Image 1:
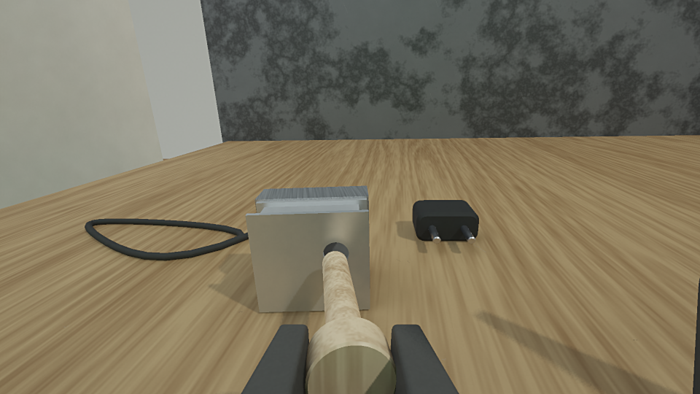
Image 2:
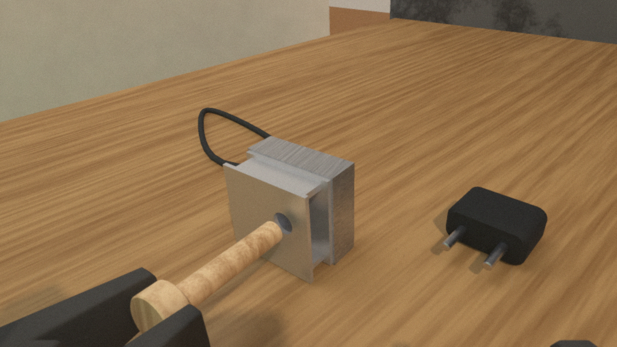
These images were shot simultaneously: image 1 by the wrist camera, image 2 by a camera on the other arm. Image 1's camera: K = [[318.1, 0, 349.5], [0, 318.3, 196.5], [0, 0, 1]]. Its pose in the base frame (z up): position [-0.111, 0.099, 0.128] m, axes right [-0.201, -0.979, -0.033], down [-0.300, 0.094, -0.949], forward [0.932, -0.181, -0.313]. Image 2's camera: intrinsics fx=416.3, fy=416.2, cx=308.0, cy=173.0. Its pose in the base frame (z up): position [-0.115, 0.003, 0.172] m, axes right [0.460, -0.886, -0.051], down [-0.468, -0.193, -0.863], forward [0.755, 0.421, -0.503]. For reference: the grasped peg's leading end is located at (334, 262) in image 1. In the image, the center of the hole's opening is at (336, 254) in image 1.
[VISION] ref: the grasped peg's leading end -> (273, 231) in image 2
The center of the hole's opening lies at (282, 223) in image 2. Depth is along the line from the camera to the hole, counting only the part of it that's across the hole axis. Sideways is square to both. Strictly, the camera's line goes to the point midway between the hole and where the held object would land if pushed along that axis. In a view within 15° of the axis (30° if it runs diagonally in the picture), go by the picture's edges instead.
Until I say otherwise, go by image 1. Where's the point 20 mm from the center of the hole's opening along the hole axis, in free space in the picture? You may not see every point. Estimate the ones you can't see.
(333, 282)

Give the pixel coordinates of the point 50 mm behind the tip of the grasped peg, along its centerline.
(346, 346)

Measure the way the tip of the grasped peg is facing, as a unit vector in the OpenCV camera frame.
[-0.10, -0.20, 0.98]

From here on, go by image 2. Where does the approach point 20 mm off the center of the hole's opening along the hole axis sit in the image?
(248, 248)

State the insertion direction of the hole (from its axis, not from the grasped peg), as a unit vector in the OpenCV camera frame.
[0.63, -0.42, 0.65]

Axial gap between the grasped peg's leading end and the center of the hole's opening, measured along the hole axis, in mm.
6 mm

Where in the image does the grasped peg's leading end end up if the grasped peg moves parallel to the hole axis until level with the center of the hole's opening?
(282, 224)

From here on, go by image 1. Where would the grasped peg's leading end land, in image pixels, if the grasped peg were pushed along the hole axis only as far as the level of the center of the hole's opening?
(335, 255)

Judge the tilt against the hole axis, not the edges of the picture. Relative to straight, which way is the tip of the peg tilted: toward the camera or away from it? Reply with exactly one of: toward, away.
away

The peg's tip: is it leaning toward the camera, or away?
away

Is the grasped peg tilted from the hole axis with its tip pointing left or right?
Left

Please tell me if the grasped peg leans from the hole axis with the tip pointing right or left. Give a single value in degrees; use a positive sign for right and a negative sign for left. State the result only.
-5.4
